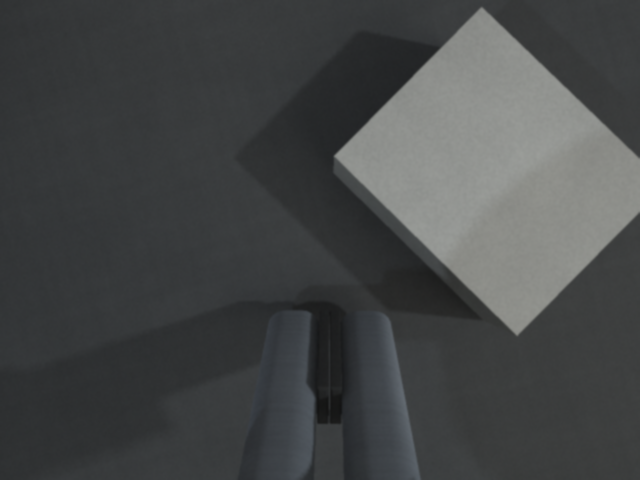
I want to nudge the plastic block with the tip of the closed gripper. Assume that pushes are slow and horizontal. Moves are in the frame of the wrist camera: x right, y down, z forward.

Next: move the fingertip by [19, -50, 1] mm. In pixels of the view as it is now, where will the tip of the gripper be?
[406, 123]

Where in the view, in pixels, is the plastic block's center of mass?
[482, 178]

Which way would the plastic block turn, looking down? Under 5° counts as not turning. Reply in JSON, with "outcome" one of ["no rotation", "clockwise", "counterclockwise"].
{"outcome": "clockwise"}

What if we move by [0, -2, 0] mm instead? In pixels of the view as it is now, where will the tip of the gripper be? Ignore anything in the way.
[329, 317]
